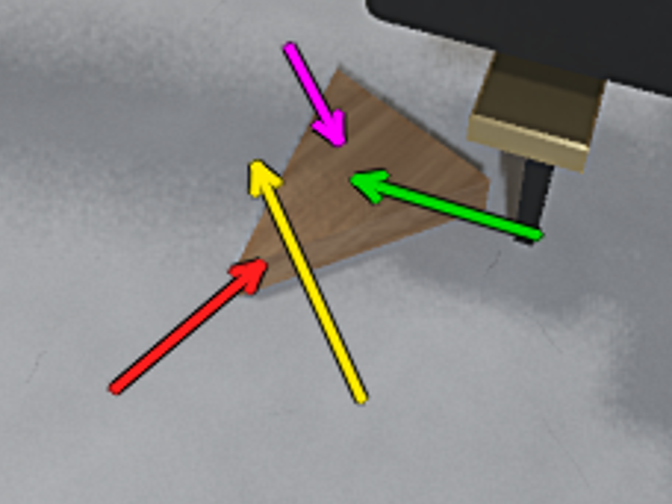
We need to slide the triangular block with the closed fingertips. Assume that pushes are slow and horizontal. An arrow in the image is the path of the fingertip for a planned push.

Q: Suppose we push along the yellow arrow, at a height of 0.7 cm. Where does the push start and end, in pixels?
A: From (361, 398) to (256, 165)

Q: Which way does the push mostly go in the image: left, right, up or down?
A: up

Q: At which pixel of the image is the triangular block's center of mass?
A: (355, 181)

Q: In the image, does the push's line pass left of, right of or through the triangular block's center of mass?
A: Left of it

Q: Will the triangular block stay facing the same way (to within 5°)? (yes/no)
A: no
